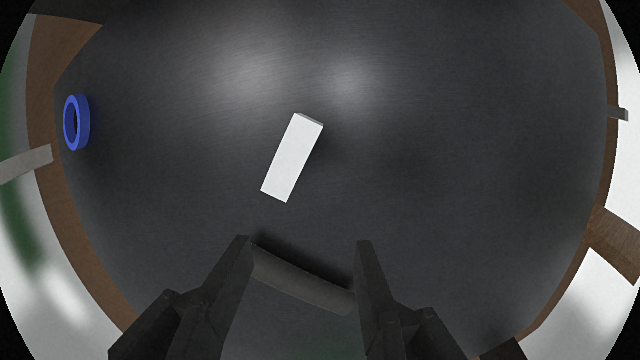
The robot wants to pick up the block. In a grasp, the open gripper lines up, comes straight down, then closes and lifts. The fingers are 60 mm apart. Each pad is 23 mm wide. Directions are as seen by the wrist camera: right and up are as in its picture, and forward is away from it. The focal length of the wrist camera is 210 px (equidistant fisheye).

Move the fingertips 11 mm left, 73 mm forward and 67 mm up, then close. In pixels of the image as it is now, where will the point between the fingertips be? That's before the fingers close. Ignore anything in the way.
(297, 153)

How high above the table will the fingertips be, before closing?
24 mm

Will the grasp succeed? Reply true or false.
true

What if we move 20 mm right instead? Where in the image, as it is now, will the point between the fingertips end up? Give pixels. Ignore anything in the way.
(337, 255)

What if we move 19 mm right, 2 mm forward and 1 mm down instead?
(335, 256)

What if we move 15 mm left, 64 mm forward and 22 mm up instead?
(290, 205)

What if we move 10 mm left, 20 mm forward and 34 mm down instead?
(292, 289)

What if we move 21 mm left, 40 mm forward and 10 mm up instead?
(278, 223)

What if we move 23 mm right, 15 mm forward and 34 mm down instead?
(339, 292)

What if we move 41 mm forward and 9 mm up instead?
(306, 225)

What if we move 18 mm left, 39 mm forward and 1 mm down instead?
(282, 238)
